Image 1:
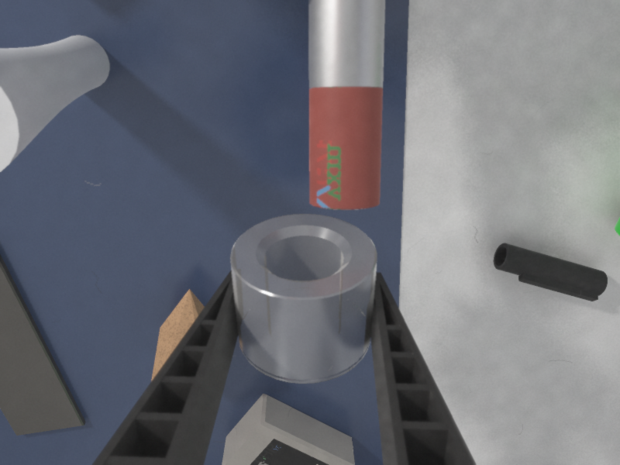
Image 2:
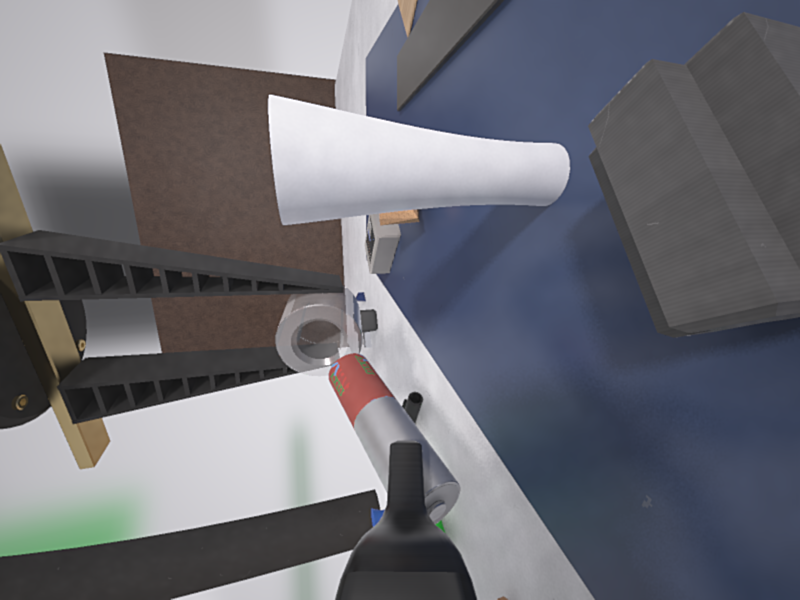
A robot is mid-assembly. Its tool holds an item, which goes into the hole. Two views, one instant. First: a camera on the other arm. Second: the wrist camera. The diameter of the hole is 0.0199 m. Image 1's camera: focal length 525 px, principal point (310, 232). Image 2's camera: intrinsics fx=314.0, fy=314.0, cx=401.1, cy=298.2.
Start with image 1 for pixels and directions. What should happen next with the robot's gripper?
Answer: Tilt the item's rear end 20.0° towards the camera, pivoting on its tip. Shift the item 10.2 mm left and 12.5 mm towards the camera. Then push it straight in.
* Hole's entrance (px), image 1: (303, 250)
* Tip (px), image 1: (344, 204)
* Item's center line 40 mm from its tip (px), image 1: (346, 42)
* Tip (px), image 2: (348, 370)
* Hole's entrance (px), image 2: (320, 342)
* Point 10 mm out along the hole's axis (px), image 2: (318, 356)
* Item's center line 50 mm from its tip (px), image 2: (406, 463)
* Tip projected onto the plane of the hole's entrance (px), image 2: (348, 362)
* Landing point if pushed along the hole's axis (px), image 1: (343, 224)
